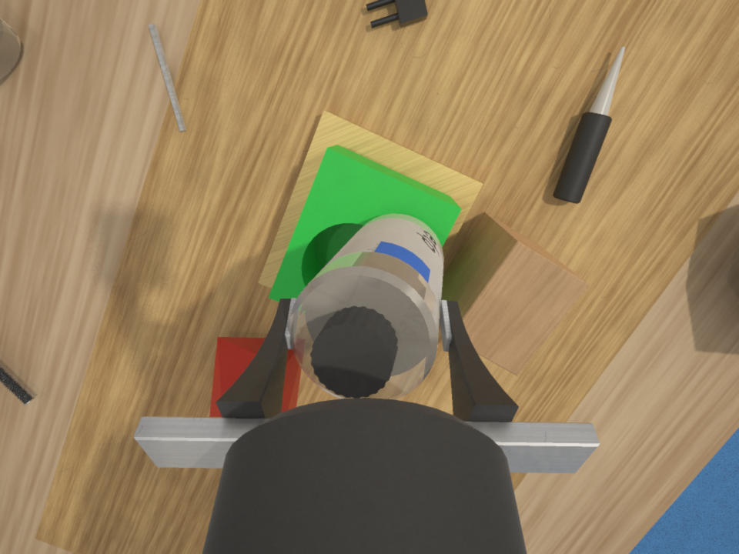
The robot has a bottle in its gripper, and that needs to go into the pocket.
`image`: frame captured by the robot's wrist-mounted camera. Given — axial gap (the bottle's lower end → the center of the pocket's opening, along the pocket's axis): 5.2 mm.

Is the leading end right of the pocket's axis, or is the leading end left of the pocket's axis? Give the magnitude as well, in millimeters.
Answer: Right, 21.2 mm
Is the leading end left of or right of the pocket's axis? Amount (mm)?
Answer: Right, 21.2 mm
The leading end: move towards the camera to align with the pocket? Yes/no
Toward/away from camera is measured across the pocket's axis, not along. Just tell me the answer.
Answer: No
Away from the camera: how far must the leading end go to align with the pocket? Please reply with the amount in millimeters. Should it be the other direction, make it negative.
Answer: 10.3
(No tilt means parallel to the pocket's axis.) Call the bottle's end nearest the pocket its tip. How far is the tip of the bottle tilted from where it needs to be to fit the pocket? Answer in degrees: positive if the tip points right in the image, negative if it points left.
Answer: +8°
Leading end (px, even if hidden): x=396, y=259
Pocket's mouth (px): x=349, y=271
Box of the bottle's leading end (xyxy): [354, 217, 439, 298]
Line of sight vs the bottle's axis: 17°
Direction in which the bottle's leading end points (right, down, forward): [0.18, -0.31, 0.94]
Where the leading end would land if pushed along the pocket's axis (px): x=396, y=256
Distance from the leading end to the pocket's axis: 23.6 mm
